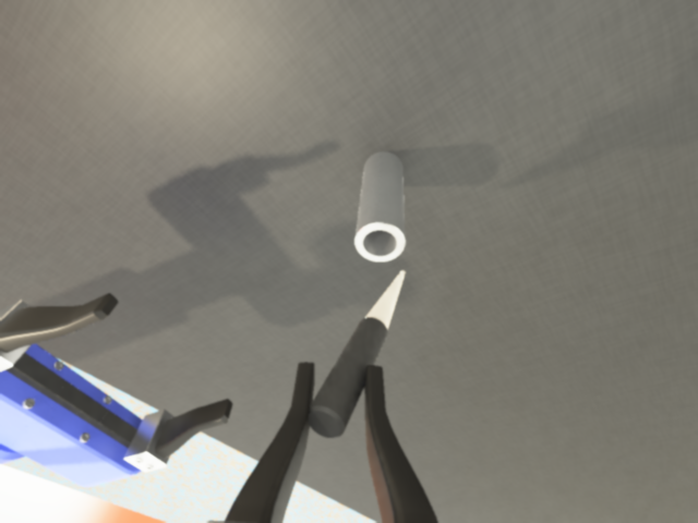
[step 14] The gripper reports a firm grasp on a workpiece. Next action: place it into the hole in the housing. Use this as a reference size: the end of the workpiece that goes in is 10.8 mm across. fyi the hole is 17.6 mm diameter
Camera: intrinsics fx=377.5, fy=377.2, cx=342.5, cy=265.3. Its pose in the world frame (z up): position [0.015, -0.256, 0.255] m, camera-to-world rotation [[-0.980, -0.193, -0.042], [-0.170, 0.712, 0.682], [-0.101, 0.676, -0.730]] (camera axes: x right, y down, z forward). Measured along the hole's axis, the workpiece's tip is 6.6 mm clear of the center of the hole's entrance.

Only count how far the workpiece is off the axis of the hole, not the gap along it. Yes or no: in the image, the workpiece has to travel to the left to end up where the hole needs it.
Yes
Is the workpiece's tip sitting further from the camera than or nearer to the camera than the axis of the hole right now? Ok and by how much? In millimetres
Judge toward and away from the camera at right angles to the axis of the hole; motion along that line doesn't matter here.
14 mm further
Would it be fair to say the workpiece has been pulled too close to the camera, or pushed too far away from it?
pushed
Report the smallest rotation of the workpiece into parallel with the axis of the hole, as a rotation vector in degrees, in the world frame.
[-12, -18, 0]
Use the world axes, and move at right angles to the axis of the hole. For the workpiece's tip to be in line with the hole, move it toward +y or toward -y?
-y
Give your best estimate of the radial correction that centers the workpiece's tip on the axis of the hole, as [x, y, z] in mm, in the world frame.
[15.2, -10.4, 0.0]
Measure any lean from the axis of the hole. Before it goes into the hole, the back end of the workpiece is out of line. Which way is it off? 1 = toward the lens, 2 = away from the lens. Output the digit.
1
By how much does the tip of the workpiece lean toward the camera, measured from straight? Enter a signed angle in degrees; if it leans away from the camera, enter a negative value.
-17°
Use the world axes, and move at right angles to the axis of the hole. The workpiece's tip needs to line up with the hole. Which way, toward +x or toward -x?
+x
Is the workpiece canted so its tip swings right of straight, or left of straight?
Right
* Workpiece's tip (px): (403, 272)
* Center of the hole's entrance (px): (379, 243)
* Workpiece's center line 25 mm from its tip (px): (390, 295)
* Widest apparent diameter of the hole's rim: 34 px
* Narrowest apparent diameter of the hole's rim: 26 px
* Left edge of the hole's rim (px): (362, 243)
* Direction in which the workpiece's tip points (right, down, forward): [0.36, -0.42, 0.84]
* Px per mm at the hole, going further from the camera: 1.5
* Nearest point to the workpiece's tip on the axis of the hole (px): (379, 251)
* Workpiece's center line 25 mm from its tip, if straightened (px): (403, 308)
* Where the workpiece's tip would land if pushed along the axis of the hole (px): (402, 263)
